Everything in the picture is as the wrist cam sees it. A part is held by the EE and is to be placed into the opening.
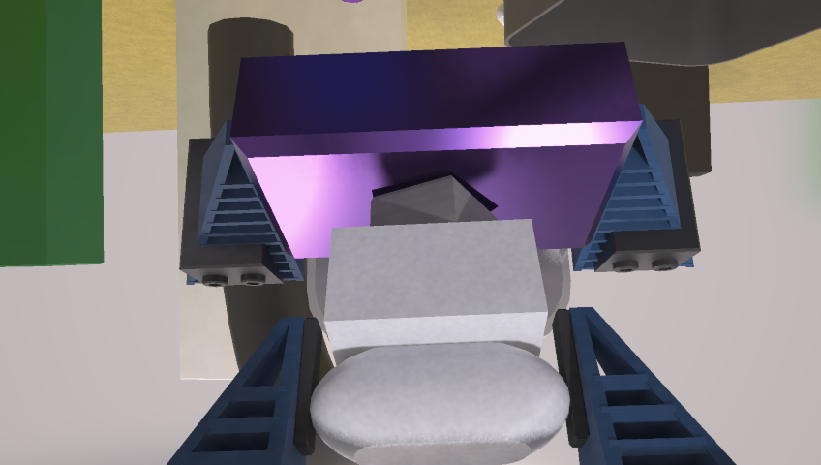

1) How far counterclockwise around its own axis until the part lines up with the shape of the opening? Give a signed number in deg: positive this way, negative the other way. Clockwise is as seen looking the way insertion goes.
0
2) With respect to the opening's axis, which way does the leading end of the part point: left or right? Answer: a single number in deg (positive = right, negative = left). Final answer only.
-1
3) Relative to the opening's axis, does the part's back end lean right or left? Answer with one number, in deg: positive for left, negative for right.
-1
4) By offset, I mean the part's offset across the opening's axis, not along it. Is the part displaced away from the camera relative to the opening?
No
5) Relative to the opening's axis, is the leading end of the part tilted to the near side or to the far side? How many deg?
Far side, 12 degrees
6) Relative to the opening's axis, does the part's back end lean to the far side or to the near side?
Near side
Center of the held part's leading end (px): (430, 221)
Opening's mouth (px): (430, 208)
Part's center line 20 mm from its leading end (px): (436, 335)
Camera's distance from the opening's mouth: 10.3 cm
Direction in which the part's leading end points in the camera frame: [-0.02, -0.76, 0.65]
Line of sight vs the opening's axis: 60 degrees
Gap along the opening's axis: 4 mm
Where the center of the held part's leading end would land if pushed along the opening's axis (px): (430, 198)
